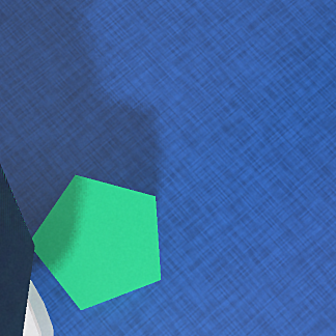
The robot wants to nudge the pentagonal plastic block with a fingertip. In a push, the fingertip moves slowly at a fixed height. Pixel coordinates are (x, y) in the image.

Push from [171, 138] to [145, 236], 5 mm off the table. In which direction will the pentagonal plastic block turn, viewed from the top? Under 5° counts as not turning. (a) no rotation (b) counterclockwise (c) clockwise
c
